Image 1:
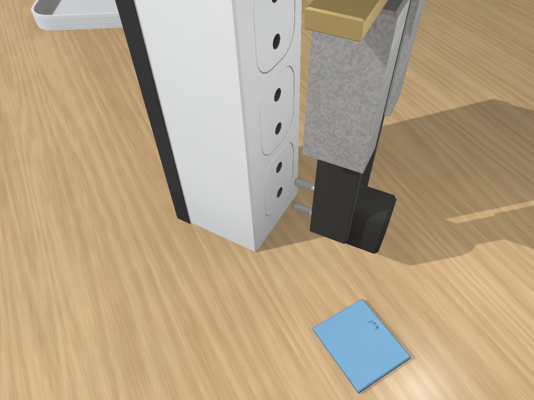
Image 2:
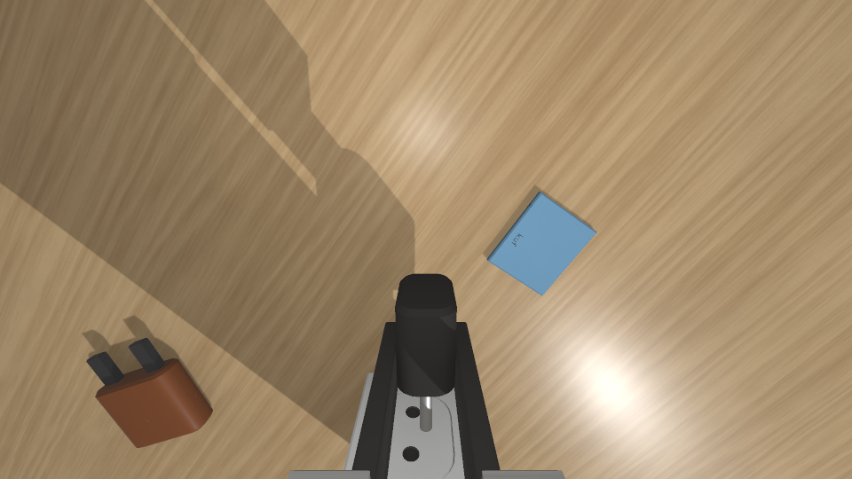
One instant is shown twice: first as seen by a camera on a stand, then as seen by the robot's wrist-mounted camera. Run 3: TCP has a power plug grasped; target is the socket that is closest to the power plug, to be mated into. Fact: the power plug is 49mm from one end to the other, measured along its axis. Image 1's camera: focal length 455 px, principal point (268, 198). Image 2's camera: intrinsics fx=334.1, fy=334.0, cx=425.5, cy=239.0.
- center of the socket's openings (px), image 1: (279, 180)
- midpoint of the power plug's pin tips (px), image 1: (294, 193)
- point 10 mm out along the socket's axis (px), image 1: (296, 186)
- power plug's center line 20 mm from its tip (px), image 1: (331, 206)
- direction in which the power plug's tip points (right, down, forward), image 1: [-0.90, -0.33, 0.28]
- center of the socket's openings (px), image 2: (412, 431)
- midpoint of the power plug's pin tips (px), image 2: (426, 407)
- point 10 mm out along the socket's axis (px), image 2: (413, 411)
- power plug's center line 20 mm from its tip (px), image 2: (426, 362)
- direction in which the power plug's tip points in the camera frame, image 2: [0.00, 0.96, 0.27]
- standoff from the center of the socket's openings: 11.6 mm
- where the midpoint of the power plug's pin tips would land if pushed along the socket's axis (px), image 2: (423, 431)
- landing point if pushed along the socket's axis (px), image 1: (275, 186)
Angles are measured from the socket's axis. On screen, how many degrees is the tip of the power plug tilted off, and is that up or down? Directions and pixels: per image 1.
2°, down
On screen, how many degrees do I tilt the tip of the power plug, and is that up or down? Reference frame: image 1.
2°, up
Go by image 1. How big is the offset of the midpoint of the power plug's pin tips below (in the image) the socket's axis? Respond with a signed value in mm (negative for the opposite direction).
3.8
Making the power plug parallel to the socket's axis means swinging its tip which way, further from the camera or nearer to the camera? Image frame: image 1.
further
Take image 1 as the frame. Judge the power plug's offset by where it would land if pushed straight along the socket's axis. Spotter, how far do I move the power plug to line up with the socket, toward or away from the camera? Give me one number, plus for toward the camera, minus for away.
-2.6 mm
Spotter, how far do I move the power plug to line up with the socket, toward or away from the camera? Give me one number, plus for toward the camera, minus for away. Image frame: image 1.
-2.6 mm
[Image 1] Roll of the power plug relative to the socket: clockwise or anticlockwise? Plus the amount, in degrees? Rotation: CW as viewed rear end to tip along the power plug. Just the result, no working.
0°
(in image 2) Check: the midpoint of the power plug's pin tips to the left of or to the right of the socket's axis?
right
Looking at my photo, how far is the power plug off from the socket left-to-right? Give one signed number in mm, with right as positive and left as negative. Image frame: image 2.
+4.6 mm
